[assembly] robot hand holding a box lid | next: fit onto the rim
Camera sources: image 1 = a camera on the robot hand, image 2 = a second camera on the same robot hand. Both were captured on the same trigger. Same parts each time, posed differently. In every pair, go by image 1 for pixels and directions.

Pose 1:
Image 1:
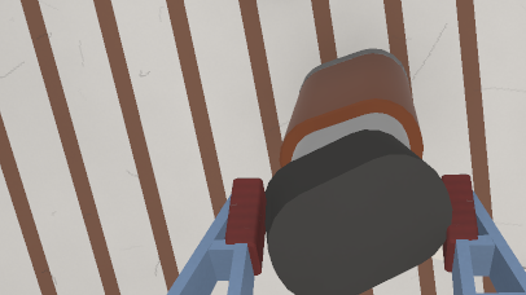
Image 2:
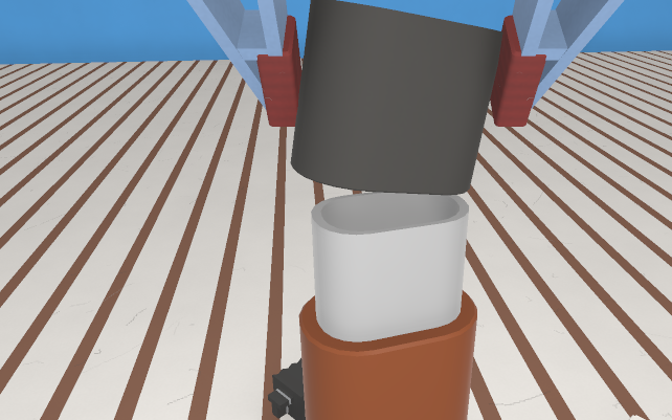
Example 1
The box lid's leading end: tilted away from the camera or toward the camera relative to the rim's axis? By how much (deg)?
8 degrees away
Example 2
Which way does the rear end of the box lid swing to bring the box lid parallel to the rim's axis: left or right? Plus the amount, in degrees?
9 degrees left
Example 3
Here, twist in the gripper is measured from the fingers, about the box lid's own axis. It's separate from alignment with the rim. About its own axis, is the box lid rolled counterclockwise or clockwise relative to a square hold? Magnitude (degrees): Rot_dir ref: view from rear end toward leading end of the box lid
23 degrees counterclockwise
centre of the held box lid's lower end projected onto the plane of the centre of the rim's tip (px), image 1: [341, 182]
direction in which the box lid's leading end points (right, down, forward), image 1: [-0.17, -0.20, 0.96]

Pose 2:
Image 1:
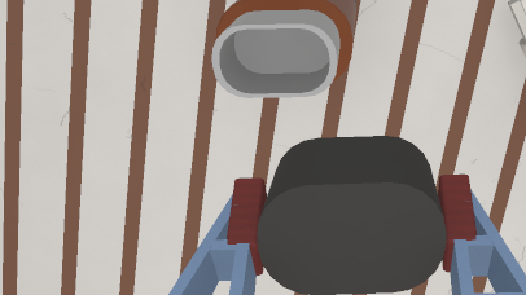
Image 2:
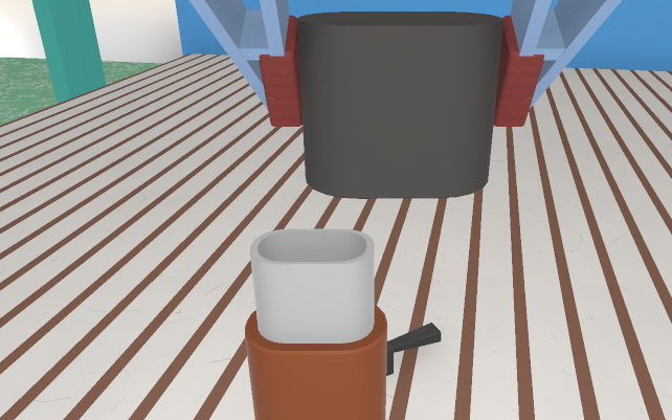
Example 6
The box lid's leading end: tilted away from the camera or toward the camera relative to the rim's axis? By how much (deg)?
1 degree away
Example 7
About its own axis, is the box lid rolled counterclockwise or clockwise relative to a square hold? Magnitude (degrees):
1 degree counterclockwise
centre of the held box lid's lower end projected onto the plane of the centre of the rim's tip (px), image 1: [355, 145]
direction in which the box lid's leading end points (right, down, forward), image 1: [-0.01, -0.33, 0.94]
